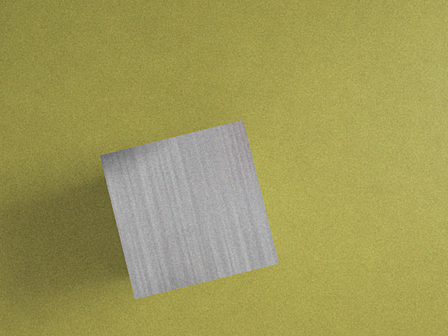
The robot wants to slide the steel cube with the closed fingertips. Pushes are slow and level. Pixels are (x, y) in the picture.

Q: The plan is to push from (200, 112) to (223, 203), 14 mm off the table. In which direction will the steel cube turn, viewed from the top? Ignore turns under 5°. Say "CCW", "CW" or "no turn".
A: CW
